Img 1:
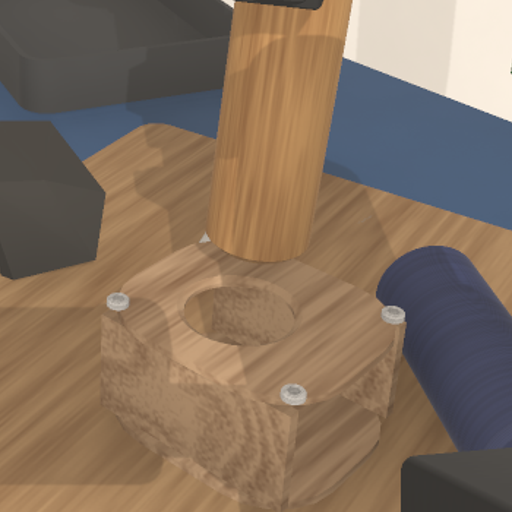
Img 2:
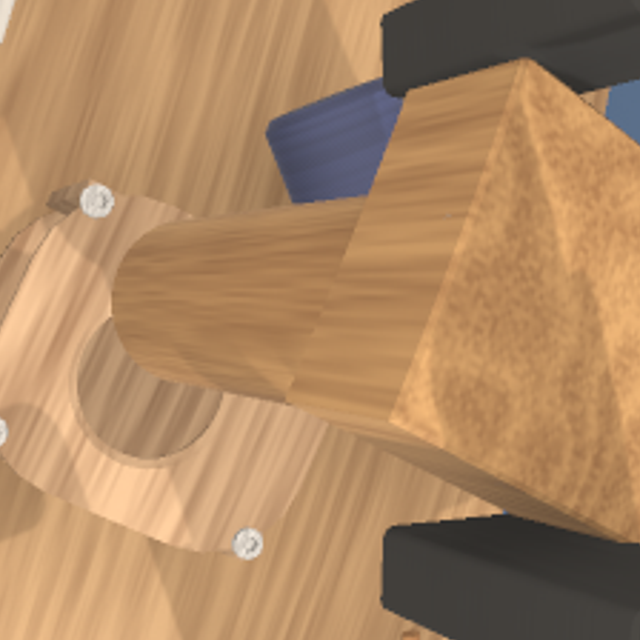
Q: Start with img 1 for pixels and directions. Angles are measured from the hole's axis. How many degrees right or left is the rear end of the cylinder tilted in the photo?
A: 3.2° right.
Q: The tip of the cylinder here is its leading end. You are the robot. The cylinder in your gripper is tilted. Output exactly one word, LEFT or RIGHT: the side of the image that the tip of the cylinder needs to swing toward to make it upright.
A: RIGHT
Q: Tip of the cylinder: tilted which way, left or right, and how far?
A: 3.2° to the left
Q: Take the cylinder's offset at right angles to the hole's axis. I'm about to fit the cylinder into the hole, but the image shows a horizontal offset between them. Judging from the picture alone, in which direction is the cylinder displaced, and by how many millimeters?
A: Right, 2.6 mm.
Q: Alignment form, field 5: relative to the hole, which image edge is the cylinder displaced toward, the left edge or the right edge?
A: Right edge
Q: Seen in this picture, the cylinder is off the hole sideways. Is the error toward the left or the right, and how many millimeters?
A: Toward the right, 2.6 mm
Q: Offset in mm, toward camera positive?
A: -13.4 mm
